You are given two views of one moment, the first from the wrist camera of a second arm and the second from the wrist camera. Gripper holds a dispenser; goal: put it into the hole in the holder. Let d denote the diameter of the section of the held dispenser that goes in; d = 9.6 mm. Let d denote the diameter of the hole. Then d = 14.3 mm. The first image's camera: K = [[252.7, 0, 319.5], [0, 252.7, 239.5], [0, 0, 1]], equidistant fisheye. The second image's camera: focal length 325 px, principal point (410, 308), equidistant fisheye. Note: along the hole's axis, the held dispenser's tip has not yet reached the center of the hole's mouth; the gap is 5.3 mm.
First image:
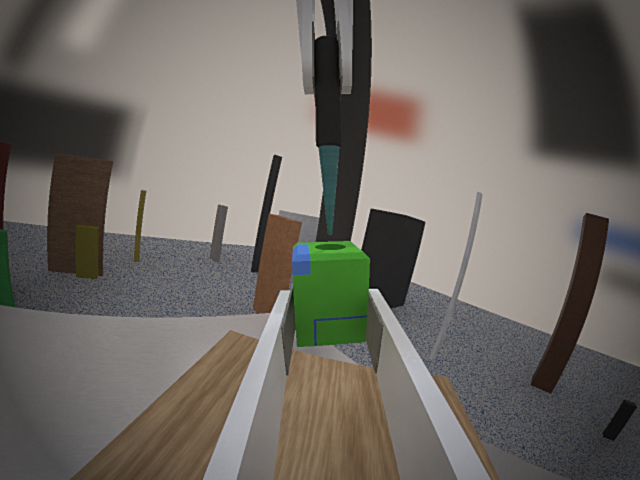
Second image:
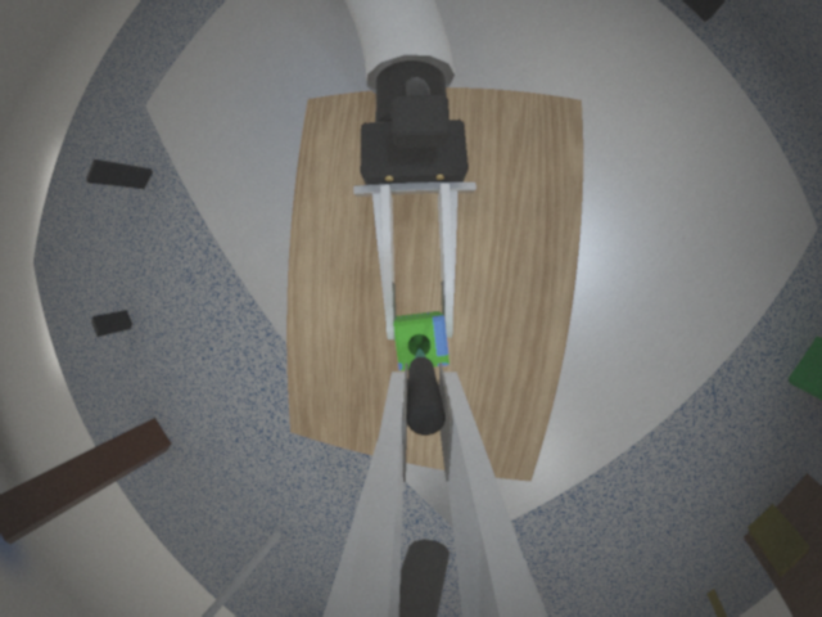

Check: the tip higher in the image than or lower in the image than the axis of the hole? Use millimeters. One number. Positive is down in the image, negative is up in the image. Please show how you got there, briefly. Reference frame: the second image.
Tip at (419, 350), hole at (419, 345)
Gap along the axis ≈ 5.3 mm
Pushed straight in, it lands at (419, 348)
Its miss has a component of 3.1 px down in the image
Scale that way ≈ 1.62 px/mm
Offset = 3.1 / 1.62 = 1.9 mm
Final answer: 1.9

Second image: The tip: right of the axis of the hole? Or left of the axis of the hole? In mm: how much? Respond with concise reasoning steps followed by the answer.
Tip at (419, 350), hole at (419, 345)
Gap along the axis ≈ 5.3 mm
Pushed straight in, it lands at (419, 348)
Its miss has a component of 0.2 px right
Scale that way ≈ 1.65 px/mm
Offset = 0.2 / 1.65 = 0.1 mm
Final answer: 0.1 mm right

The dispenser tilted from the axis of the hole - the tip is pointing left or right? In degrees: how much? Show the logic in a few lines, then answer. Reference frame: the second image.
Tip at (419, 350)
50 mm back along its center line: (421, 373)
If it were straight, that would be at (421, 373)
The difference has a component of 0.1 px left
At about 2.28 px/mm, that's 0.1 / 2.28 = 0.0 mm
Its tail end leans asin(0.0 / 50) = 0° that way
Final answer: 0°
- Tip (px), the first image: (330, 234)
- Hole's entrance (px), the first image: (330, 246)
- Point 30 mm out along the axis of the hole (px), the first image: (329, 180)
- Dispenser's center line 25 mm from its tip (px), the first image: (329, 180)
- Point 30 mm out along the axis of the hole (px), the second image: (420, 356)
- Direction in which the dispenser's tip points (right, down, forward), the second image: [0.01, -0.08, 1.00]
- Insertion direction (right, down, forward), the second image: [0.01, -0.08, 1.00]
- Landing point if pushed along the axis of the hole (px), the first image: (330, 246)
